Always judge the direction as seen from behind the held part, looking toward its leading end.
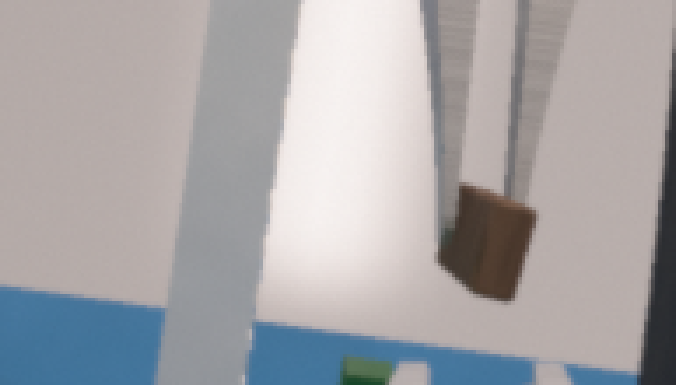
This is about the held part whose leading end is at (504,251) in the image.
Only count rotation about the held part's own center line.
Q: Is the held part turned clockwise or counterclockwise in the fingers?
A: counterclockwise
